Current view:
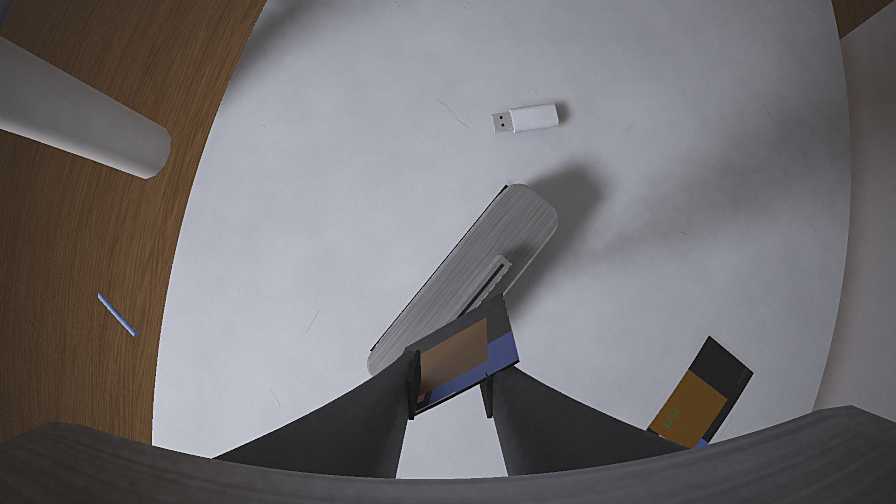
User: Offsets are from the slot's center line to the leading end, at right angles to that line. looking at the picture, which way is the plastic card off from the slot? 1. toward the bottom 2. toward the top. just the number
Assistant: 1
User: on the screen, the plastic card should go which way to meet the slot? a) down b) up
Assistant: b
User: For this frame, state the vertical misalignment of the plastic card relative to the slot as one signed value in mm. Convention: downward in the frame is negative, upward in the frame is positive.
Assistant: -6.0 mm
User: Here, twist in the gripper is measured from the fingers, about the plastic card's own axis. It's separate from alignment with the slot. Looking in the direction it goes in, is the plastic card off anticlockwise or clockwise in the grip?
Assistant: anticlockwise
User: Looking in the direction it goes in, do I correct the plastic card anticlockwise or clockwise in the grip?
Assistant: clockwise
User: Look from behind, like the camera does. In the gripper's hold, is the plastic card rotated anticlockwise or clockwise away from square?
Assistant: It's rotated anticlockwise by 31 degrees.
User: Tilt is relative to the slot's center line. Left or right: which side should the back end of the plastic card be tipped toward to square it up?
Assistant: Right
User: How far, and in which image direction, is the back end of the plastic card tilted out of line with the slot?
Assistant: 5° to the left
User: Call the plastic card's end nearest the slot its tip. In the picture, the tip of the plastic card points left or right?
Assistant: right
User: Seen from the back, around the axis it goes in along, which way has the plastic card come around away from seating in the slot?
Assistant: Clockwise
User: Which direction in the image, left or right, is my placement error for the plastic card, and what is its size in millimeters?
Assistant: Left, 7.2 mm
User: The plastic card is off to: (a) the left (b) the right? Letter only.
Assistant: a
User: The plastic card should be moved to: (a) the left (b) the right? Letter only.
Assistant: b
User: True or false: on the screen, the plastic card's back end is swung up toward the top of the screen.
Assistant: False
